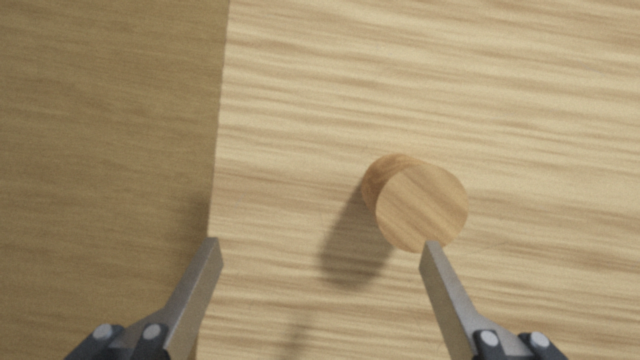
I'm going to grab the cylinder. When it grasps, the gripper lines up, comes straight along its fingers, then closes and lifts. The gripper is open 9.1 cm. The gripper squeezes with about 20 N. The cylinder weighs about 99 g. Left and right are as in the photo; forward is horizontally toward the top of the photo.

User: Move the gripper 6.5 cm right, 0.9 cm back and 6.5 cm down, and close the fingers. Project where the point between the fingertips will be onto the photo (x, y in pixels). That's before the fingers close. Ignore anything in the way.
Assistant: (417, 225)

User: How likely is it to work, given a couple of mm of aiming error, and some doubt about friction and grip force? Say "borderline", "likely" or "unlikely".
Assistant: likely

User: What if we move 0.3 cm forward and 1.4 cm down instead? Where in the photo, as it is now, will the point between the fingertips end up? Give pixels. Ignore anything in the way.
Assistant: (321, 235)

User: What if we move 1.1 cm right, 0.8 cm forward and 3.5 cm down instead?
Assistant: (341, 214)
